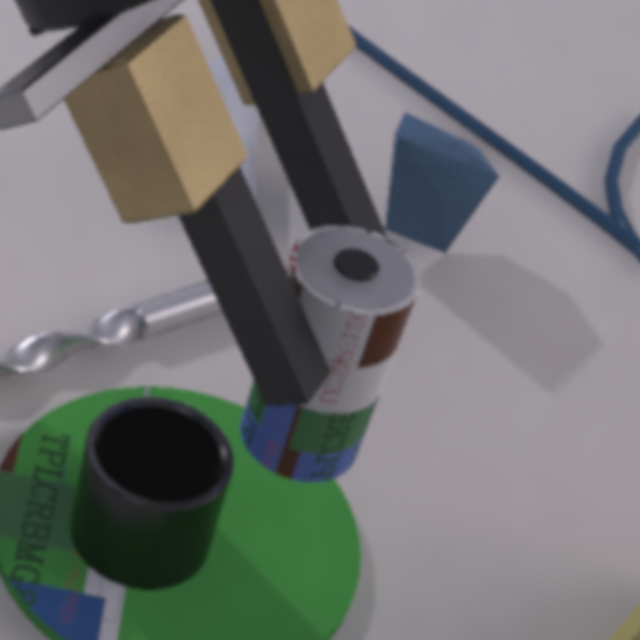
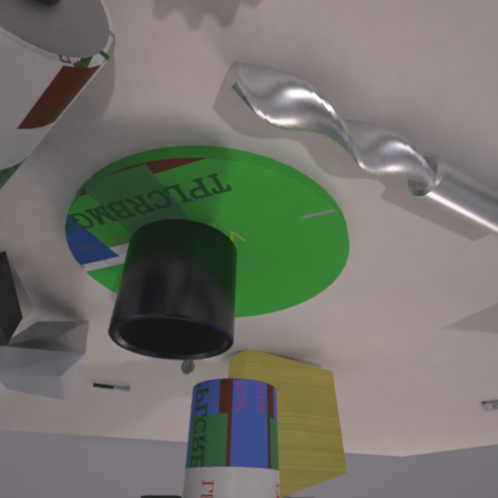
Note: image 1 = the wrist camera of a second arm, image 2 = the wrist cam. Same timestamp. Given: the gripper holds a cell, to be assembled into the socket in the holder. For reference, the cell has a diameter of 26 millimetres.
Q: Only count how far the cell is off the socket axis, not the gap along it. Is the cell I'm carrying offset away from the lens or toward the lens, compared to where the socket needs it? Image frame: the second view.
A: It's offset away from the lens.
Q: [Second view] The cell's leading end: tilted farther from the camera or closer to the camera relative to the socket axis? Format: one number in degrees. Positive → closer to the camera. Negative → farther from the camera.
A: 0
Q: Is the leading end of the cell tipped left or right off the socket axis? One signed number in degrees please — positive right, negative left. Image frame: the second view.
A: 0
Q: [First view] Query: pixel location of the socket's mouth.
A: [160, 450]
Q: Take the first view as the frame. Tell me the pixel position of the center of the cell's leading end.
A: [298, 437]
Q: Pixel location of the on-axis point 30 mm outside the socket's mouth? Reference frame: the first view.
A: [184, 353]
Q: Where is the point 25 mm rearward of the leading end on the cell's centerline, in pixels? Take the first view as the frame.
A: [325, 357]
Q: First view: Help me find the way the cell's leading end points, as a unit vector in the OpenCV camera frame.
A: [-0.11, 0.73, 0.68]
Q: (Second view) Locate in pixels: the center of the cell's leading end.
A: [234, 389]
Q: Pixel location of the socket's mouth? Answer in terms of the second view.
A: [172, 341]
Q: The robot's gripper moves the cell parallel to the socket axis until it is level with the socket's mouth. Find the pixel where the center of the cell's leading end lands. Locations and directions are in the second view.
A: [235, 369]
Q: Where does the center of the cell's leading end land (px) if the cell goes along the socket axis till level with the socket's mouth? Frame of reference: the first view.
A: [292, 456]
